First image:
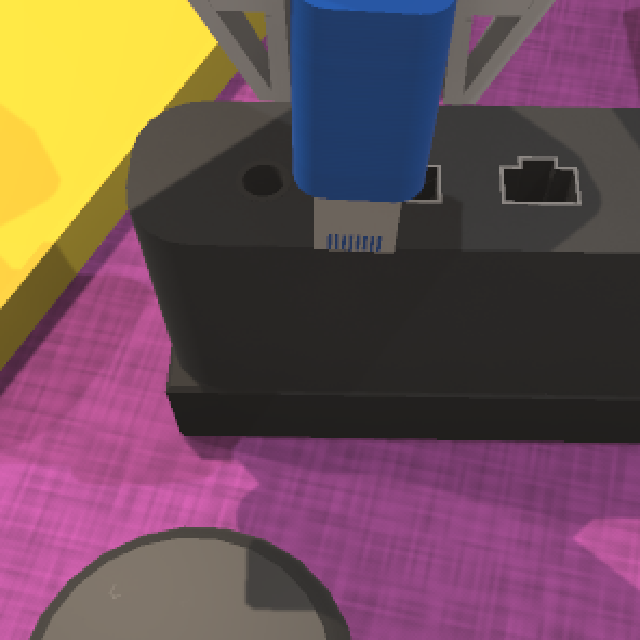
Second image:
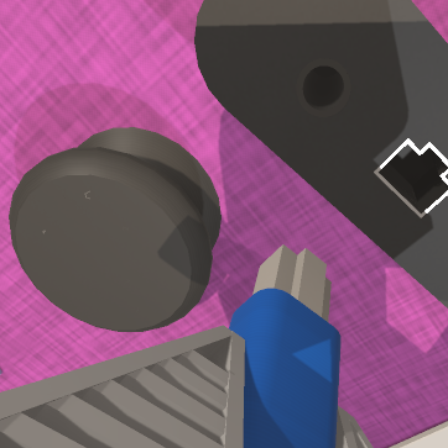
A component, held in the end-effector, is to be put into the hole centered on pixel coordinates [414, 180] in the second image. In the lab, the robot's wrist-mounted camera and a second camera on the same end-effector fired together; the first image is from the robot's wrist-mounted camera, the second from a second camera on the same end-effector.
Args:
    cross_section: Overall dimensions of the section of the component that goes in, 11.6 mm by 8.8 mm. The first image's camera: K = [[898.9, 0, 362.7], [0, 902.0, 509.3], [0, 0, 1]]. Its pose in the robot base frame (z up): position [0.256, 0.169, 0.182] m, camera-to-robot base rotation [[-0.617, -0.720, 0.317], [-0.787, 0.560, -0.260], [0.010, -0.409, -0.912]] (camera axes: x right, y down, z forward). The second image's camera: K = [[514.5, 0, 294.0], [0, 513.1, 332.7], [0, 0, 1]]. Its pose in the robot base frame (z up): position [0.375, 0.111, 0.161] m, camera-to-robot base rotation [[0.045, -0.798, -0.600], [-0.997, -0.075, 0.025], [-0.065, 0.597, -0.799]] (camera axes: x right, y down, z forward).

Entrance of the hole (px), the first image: [401, 183]
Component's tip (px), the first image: [354, 232]
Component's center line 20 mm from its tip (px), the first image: [361, 135]
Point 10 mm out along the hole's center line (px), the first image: [404, 136]
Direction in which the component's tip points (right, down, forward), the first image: [-0.06, 0.31, 0.95]
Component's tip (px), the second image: [296, 273]
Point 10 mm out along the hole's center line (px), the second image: [421, 200]
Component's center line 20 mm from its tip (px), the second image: [283, 350]
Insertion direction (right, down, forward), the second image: [0.07, -0.60, 0.80]
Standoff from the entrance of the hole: 14.5 mm
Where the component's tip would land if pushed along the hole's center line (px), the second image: [300, 237]
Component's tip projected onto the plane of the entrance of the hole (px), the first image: [354, 295]

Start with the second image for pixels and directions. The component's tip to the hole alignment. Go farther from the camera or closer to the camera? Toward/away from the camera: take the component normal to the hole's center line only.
Closer

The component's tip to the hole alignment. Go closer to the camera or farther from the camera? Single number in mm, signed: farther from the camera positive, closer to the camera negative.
-9.5

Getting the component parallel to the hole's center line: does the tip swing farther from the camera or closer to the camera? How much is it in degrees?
6° farther

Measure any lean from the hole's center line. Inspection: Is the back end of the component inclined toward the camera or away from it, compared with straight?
The back end is inclined 6° away from the camera.

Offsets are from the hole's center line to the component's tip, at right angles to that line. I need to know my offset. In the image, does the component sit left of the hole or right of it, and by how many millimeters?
Left of it, 23.0 mm

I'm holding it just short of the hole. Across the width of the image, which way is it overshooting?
To the left.

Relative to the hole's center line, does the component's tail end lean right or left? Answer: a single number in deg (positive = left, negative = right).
3

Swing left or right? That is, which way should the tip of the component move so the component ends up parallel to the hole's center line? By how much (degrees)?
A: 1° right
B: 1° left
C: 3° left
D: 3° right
C

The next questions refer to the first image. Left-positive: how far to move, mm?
-7.2 mm
